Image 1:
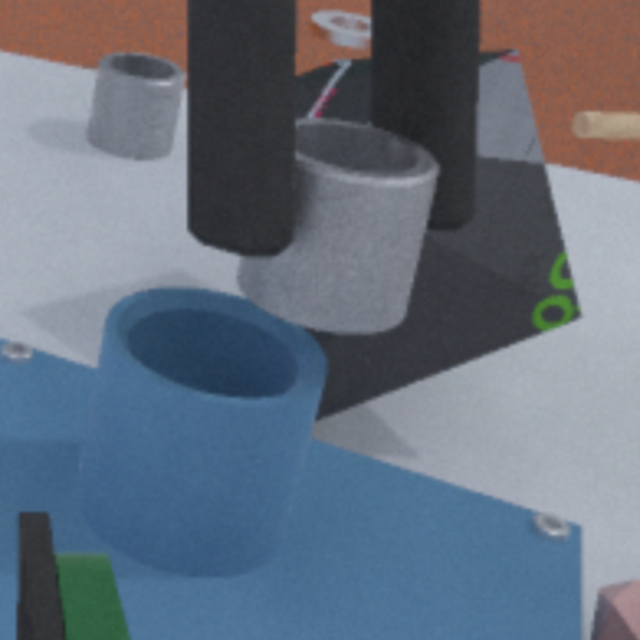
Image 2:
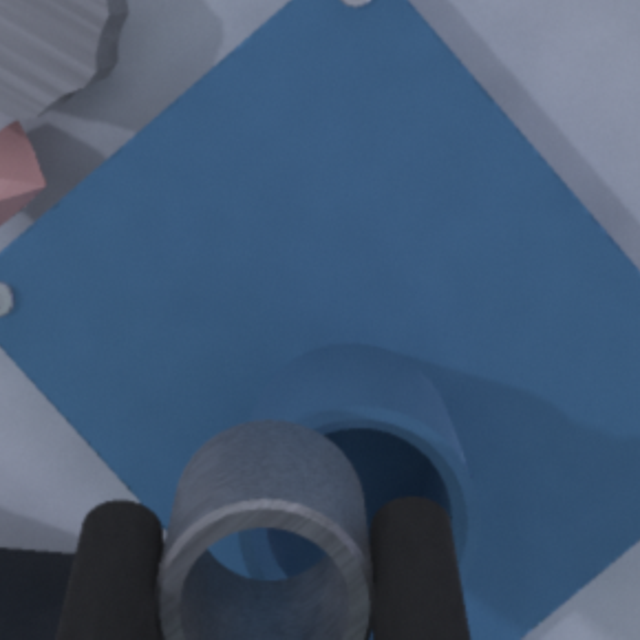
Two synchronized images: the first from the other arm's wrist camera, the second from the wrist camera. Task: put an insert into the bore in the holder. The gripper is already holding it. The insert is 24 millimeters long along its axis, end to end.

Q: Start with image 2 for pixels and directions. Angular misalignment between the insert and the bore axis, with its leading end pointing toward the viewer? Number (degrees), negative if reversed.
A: 2

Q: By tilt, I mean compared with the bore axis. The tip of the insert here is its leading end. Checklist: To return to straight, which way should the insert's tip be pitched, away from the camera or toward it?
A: The tip should be pitched 2° away from the camera.

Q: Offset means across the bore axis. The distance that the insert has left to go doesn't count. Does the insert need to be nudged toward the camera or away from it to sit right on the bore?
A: Away from it

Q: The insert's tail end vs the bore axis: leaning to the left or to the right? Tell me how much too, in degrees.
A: 0 deg

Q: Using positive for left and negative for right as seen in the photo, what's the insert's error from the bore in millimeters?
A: +12.2 mm

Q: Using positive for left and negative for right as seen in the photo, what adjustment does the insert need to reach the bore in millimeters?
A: -12.2 mm
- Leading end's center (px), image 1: (320, 292)
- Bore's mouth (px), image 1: (215, 341)
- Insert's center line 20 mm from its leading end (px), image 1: (345, 171)
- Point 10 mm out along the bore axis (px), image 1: (227, 285)
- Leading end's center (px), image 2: (269, 511)
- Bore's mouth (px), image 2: (359, 525)
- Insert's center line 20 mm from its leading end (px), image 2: (265, 591)
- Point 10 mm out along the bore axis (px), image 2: (363, 557)
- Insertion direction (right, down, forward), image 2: [-0.01, -0.07, 1.00]
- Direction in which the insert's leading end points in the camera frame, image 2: [-0.01, -0.11, 0.99]
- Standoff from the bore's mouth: 10.6 mm
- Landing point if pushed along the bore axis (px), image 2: (270, 479)
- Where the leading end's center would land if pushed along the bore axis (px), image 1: (305, 352)
